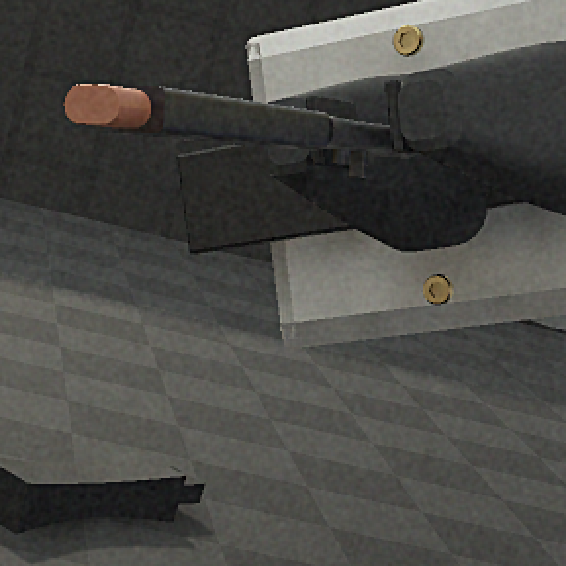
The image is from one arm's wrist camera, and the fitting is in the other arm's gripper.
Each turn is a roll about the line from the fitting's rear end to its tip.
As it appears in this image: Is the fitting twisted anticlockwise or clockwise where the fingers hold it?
clockwise

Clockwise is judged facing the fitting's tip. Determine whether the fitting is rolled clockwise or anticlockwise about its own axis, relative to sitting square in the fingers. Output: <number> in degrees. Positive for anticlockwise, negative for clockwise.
-12

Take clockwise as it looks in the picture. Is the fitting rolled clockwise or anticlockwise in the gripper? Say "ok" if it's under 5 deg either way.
clockwise
